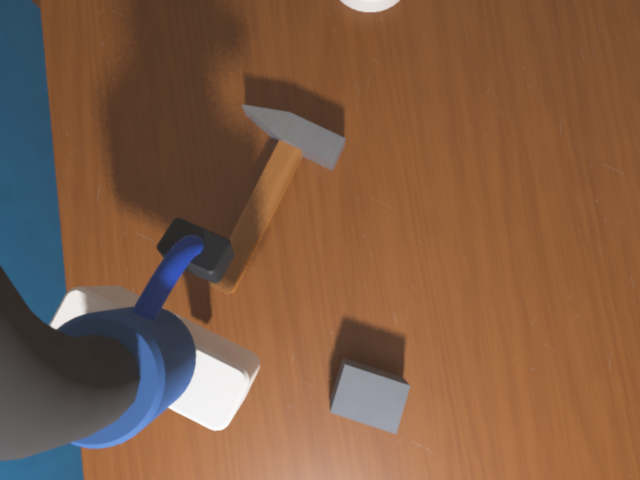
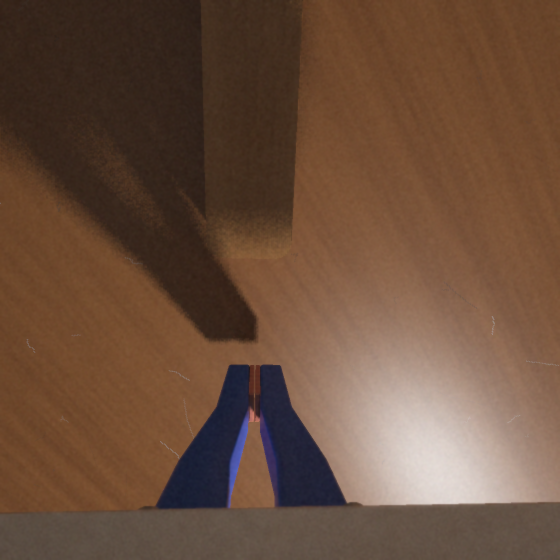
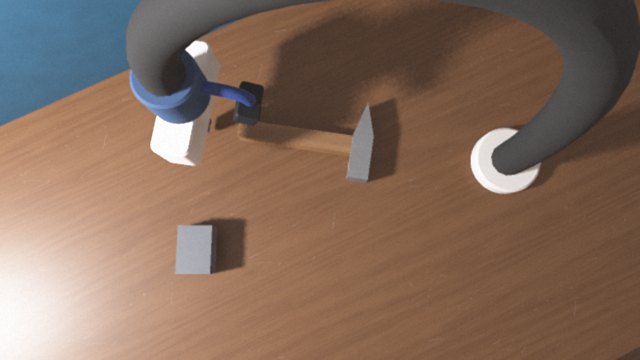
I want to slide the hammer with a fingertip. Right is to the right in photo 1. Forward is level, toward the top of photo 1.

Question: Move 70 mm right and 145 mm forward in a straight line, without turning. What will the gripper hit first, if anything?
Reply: The hammer
